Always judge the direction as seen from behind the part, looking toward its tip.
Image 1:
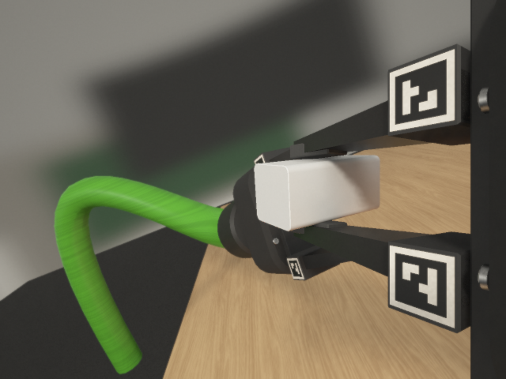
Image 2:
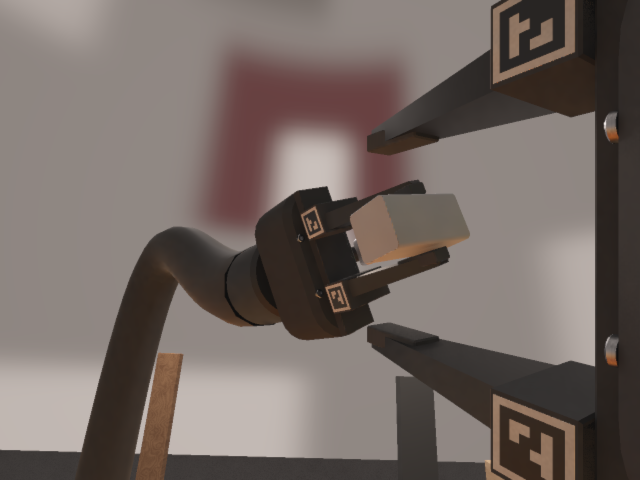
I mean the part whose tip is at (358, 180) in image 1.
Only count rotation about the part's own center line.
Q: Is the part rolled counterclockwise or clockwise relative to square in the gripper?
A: Clockwise
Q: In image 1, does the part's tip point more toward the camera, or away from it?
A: Away
